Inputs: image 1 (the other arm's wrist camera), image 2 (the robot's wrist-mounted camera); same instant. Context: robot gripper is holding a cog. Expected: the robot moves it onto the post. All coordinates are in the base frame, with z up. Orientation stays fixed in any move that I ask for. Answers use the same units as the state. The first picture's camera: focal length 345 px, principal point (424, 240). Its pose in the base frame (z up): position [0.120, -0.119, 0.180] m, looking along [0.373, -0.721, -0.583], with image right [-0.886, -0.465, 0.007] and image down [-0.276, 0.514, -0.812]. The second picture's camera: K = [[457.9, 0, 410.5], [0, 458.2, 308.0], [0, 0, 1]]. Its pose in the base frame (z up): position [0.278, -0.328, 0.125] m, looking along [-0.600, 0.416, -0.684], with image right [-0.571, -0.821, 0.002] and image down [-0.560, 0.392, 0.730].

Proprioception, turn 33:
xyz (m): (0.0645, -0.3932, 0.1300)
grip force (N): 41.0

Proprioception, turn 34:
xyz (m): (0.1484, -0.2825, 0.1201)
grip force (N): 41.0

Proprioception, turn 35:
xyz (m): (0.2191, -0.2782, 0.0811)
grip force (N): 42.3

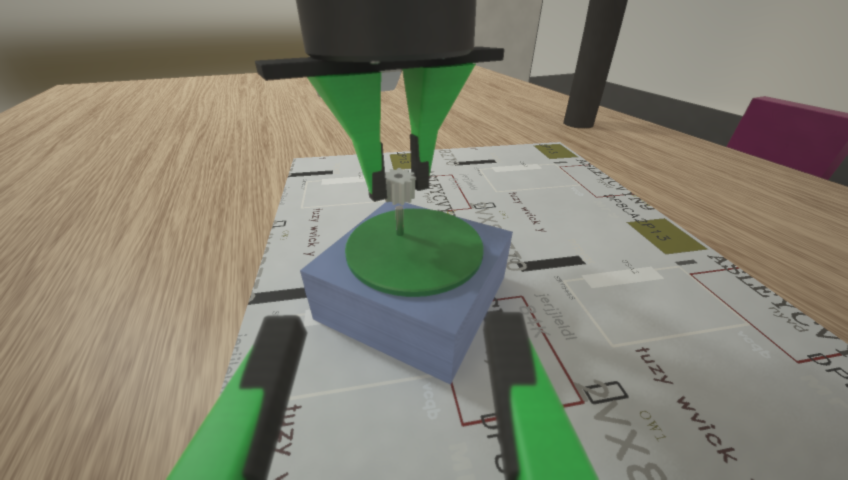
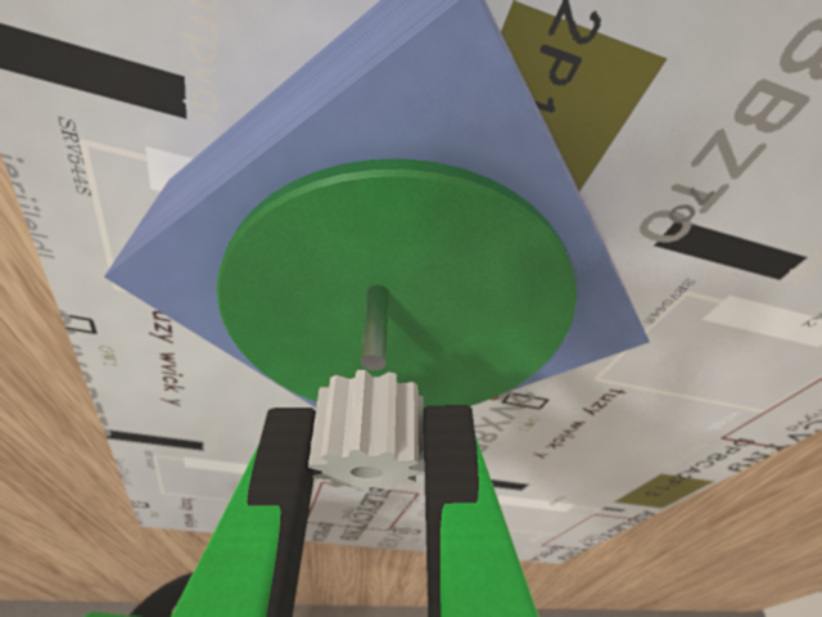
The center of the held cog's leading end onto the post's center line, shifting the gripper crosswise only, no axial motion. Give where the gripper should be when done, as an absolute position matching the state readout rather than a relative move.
(0.2192, -0.2783, 0.0811)

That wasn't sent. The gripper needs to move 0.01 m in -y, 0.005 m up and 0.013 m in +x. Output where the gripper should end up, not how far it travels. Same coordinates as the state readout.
(0.2321, -0.2882, 0.0861)

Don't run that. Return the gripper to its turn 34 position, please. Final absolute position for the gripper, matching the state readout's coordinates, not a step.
(0.1484, -0.2825, 0.1201)
